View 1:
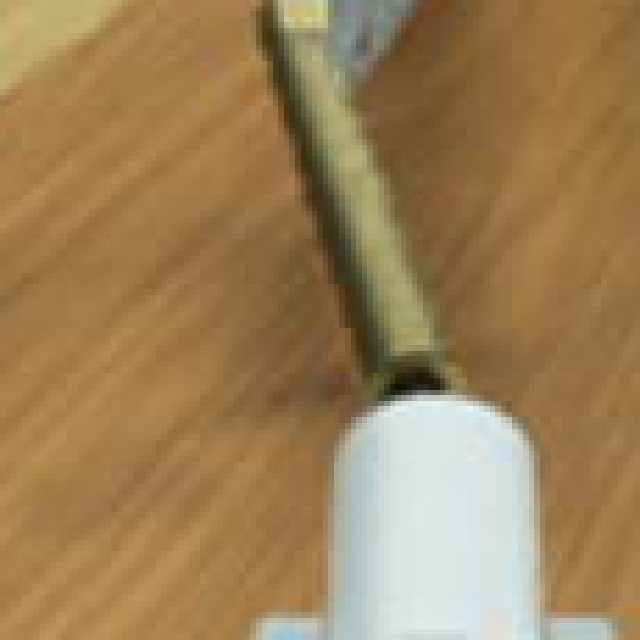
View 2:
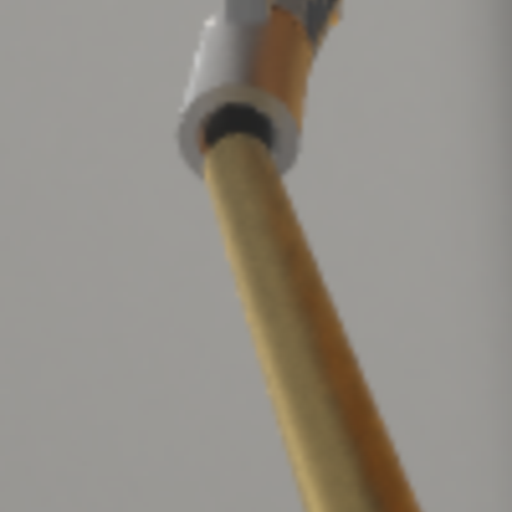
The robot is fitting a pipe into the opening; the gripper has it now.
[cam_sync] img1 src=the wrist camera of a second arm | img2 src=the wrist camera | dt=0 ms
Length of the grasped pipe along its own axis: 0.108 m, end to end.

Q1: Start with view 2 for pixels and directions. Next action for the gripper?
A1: Tilt the pipe's back end 9.7 degrees to the left and 12.4 degrees further from the camera, pivoting on its tip. Shift the pipe 0.7 mm to the left and 1.8 mm further from the camera. Then guide it straight in.
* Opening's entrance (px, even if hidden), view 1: [434, 472]
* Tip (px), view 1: [415, 397]
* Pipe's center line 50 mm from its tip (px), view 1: [340, 181]
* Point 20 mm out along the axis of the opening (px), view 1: [434, 320]
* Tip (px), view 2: [238, 167]
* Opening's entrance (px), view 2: [238, 139]
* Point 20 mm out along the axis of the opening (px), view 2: [223, 216]
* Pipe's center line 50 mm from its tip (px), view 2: [294, 326]
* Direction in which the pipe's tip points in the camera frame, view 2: [-0.20, -0.21, 0.96]
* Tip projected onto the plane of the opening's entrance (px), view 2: [246, 128]
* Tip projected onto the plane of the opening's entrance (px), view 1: [414, 482]
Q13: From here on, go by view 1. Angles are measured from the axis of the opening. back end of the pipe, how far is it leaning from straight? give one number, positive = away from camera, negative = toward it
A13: +12.3°
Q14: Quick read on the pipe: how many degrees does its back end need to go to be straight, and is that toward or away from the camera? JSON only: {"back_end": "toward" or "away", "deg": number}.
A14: {"back_end": "toward", "deg": 12.3}
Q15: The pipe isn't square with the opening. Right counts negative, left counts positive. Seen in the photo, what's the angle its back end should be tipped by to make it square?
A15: -9.8°
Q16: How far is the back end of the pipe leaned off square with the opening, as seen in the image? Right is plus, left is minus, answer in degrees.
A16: -9.8°
